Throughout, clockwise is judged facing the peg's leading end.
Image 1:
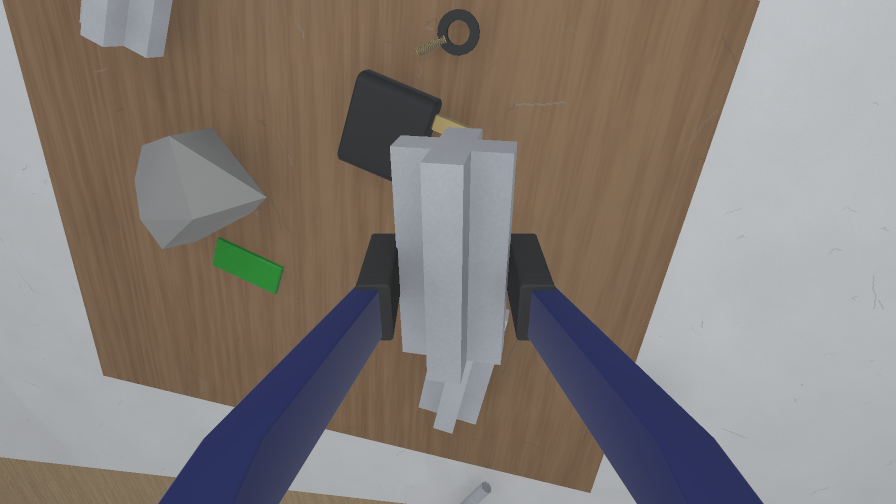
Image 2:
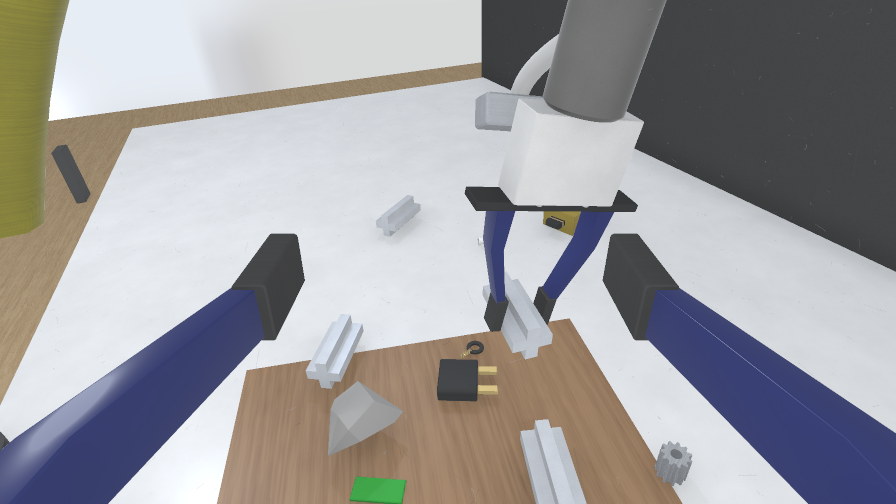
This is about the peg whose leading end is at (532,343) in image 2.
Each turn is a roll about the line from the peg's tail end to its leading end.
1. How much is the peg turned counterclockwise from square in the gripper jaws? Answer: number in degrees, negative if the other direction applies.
11
